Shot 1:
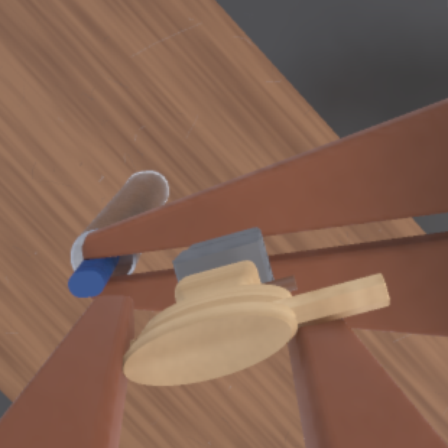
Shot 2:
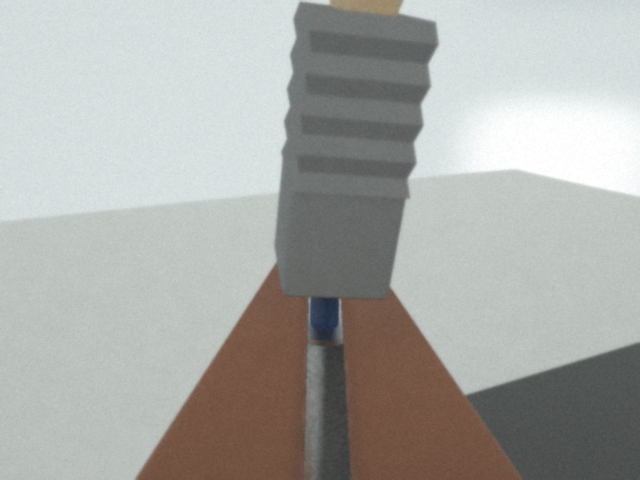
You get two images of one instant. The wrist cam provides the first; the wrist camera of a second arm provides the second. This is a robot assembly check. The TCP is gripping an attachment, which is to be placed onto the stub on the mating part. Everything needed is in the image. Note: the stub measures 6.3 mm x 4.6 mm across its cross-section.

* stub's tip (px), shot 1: [86, 284]
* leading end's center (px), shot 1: [232, 266]
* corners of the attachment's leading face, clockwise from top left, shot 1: [188, 245], [259, 225], [275, 287], [205, 305]
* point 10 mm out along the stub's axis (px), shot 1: [76, 299]
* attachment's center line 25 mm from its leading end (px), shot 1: [226, 286]
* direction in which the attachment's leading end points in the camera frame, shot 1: [0.07, -0.15, 0.99]
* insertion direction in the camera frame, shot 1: [0.03, -0.26, 0.97]
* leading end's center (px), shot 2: [327, 271]
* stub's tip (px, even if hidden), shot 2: [324, 196]
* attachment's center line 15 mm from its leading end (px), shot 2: [345, 134]
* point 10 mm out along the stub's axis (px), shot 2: [325, 129]
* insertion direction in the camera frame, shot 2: [0.00, 0.91, 0.42]
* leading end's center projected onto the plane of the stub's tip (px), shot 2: [327, 278]
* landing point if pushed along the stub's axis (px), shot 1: [232, 265]

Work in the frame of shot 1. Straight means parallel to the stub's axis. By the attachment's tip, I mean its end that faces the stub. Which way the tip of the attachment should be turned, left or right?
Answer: It should be turned to the left.

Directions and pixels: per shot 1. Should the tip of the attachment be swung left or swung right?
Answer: It should be swung left.

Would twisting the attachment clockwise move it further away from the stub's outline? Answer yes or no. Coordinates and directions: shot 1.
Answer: No

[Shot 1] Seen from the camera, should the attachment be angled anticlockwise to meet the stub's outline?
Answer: No

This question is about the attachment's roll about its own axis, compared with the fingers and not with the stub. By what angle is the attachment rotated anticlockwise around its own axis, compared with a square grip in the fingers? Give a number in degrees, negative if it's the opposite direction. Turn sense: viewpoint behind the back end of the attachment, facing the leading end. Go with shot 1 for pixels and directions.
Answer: 16

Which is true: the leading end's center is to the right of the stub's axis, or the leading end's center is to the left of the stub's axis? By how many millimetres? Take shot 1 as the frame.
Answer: right, 25.1 mm

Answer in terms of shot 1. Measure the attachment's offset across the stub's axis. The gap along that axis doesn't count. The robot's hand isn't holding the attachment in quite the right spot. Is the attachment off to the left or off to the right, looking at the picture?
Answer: It's off to the right.

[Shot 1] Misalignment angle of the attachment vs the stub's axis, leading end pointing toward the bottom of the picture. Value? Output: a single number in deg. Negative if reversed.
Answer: 6

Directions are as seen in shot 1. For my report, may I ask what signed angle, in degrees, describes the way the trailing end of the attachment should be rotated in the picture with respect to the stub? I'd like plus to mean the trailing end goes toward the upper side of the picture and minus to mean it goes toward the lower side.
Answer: -6°

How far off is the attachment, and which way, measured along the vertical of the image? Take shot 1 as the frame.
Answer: 3.5 mm toward the top

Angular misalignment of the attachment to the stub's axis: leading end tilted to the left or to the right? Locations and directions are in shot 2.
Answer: left

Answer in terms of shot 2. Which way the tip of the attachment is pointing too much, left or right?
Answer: It points too much to the left.
